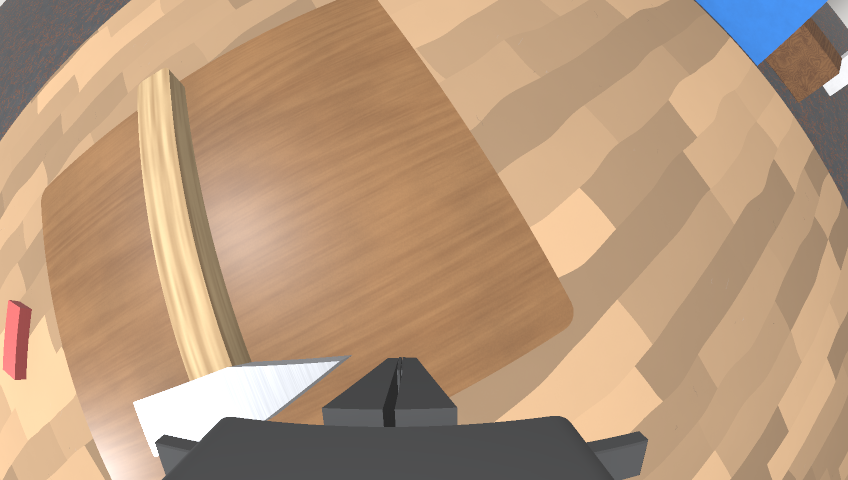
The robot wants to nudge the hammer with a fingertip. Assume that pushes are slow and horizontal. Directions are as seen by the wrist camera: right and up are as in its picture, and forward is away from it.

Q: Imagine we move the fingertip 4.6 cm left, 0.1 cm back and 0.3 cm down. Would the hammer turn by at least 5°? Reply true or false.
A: true

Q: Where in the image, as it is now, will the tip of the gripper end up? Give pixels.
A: (296, 377)

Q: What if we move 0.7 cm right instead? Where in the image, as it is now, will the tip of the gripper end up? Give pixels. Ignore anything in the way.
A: (419, 374)
